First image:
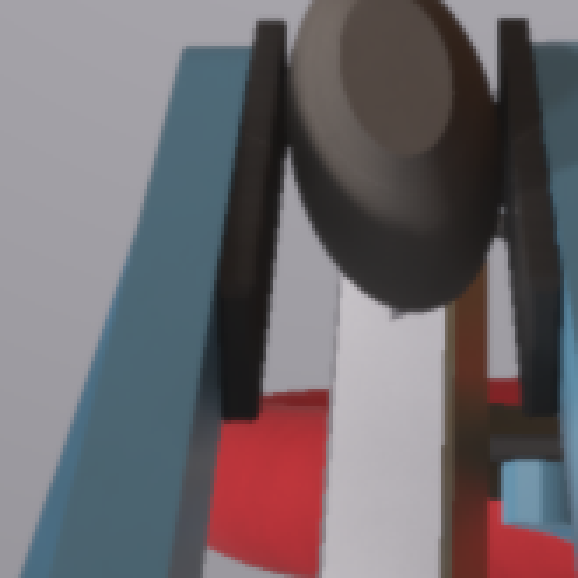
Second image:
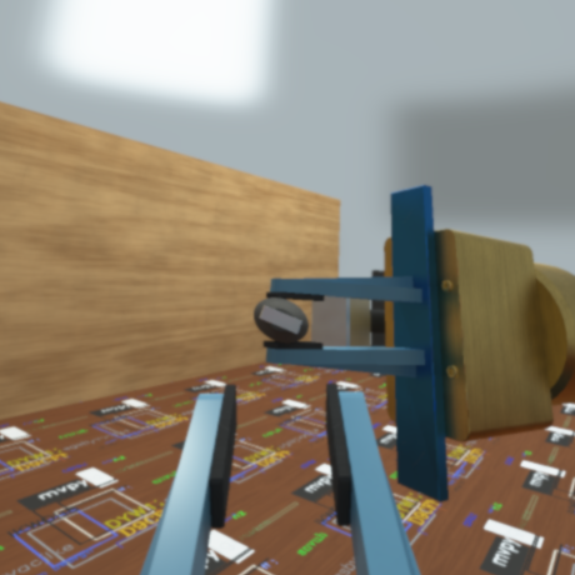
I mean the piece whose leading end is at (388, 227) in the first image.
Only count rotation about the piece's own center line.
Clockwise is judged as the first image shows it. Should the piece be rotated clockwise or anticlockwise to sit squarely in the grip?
clockwise
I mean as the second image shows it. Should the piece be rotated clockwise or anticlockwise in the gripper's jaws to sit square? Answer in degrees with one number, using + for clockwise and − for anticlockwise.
-19
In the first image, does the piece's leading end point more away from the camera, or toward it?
away
